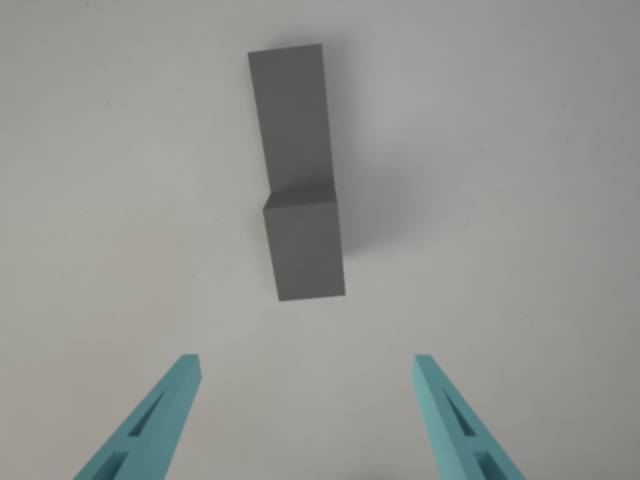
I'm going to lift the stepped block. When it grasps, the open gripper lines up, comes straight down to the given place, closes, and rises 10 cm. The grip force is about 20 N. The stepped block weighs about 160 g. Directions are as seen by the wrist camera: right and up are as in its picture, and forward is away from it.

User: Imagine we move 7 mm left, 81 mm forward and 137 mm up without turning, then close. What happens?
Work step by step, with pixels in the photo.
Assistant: Open fingertips: [240, 46] and [357, 47]
Their height above the table: 25 mm
Way in: clear.
Between the pads: nothing. They close 9 mm short of it.
Answer: The fingers miss it, and close on air.

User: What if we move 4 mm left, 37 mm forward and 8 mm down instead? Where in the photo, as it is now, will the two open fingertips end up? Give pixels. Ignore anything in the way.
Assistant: [223, 352] and [377, 353]

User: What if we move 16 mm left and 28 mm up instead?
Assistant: [145, 269] and [358, 269]

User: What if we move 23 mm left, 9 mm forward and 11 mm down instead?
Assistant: [136, 390] and [331, 390]

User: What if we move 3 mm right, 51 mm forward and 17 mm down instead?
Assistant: [248, 362] and [387, 362]

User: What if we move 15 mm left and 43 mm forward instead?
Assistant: [199, 327] and [347, 328]

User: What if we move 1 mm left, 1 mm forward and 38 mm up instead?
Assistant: [198, 234] and [408, 235]
